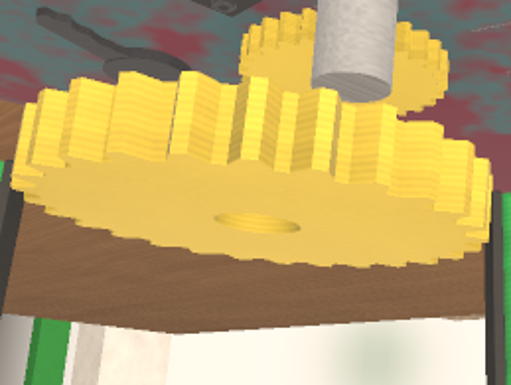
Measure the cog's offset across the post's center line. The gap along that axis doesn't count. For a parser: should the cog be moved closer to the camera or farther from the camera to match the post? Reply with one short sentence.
It should be moved closer to the camera.
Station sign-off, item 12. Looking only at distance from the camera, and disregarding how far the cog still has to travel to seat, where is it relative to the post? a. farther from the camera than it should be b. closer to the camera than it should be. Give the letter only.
a
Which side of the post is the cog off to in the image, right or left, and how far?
Left, 8.9 mm
